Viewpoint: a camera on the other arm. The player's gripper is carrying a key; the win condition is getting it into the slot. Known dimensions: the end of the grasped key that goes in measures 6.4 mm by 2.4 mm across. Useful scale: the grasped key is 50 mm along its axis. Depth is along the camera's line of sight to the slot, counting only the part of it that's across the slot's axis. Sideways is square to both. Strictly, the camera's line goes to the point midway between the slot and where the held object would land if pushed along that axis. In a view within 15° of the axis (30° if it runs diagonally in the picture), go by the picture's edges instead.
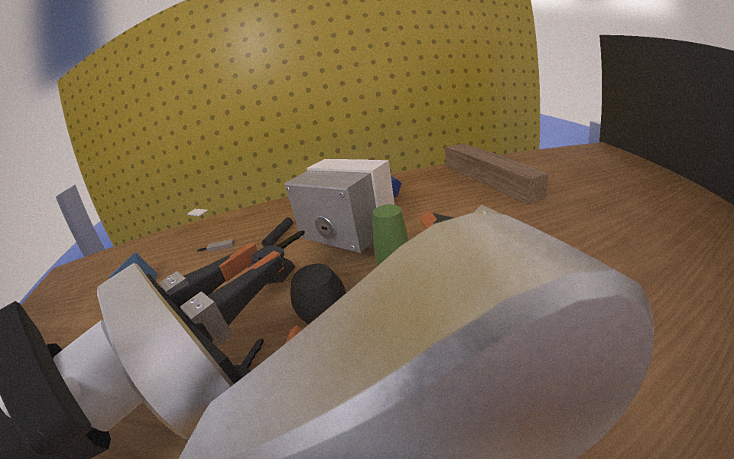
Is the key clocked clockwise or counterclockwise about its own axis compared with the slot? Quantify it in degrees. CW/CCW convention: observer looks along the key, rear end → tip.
Can't tell exactly from this view: somewhere between 17 deg clockwise and 37 deg counterclockwise. I'd look again from closer, or from another side.

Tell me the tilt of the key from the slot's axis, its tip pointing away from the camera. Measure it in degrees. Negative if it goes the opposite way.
2

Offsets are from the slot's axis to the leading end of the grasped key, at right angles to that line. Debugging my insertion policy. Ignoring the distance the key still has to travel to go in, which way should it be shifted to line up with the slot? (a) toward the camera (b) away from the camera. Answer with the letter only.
b

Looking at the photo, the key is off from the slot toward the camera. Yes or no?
Yes

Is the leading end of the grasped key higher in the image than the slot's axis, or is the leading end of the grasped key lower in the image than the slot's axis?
Higher

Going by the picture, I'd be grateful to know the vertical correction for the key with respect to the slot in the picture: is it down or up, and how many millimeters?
Down, 8.1 mm

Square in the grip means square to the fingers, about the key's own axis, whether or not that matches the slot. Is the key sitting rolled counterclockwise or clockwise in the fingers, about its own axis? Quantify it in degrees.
Can't tell exactly from this view: somewhere between 26 deg clockwise and 29 deg counterclockwise. I'd look again from closer, or from another side.

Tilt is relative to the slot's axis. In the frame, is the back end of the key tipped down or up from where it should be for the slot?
up

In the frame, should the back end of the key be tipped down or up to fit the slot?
down
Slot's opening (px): (324, 228)
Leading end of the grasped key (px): (303, 231)
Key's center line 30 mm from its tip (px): (277, 249)
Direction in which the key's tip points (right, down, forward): [0.54, -0.44, 0.72]
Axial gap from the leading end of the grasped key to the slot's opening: 25.1 mm
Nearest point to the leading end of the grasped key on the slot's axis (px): (305, 242)
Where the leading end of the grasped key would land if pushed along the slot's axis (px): (323, 217)
